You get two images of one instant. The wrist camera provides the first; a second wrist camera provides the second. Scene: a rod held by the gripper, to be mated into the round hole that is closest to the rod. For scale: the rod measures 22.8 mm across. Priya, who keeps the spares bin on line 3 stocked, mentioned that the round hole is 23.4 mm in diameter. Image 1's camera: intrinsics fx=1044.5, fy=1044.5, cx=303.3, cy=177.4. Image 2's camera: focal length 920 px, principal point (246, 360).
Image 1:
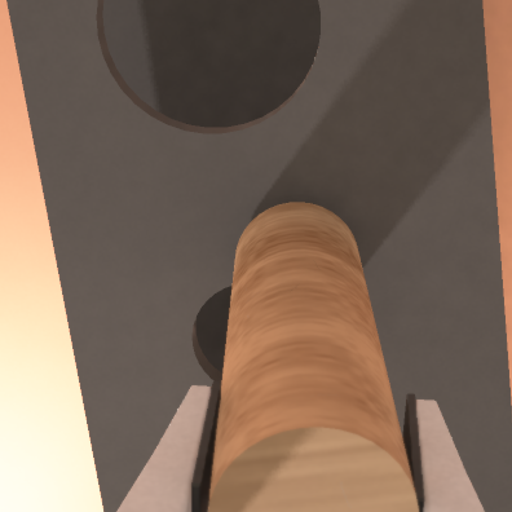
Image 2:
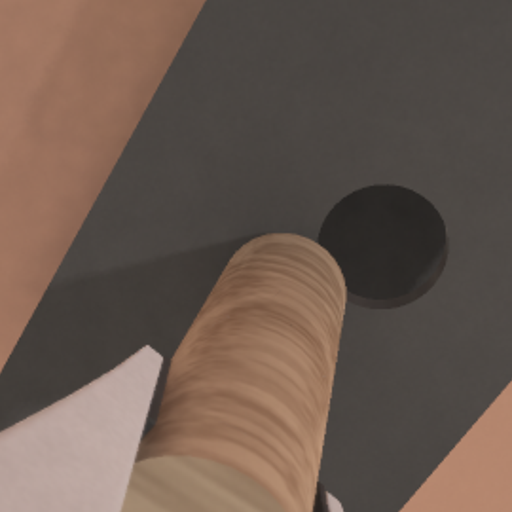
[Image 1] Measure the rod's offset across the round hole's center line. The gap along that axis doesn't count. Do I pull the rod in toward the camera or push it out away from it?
Push it out away from the camera, 18.3 mm.
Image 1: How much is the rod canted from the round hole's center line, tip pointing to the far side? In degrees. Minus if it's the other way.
1
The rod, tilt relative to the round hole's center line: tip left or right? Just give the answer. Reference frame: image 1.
left
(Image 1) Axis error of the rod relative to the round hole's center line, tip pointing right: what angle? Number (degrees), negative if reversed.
-4
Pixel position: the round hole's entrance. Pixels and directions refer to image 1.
(252, 339)
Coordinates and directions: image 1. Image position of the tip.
(297, 261)
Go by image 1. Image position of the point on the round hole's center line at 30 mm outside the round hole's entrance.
(237, 415)
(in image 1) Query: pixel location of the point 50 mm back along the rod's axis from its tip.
(304, 385)
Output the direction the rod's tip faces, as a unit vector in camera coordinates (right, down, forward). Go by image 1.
[-0.03, -0.26, 0.96]
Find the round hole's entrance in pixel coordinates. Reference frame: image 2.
(382, 248)
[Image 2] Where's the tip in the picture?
(283, 294)
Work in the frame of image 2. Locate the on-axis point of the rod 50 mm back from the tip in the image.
(239, 414)
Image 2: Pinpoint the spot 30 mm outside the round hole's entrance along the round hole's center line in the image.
(389, 310)
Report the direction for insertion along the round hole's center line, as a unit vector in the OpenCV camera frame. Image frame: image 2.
[0.10, -0.42, 0.90]
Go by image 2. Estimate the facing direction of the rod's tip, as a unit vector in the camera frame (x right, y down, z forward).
[0.15, -0.38, 0.91]
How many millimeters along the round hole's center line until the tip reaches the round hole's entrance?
3.2 mm
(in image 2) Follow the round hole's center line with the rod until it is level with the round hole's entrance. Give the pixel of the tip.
(284, 288)
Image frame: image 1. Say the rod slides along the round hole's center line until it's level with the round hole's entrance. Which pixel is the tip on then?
(297, 255)
